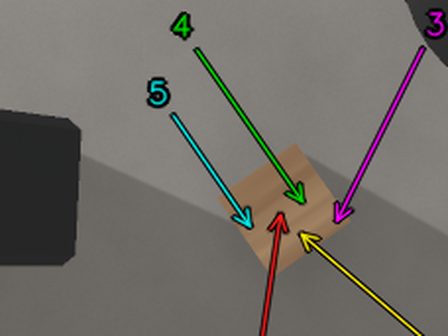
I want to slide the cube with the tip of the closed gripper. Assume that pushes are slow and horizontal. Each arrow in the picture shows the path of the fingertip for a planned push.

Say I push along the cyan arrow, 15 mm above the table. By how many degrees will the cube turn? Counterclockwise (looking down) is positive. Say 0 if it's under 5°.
36
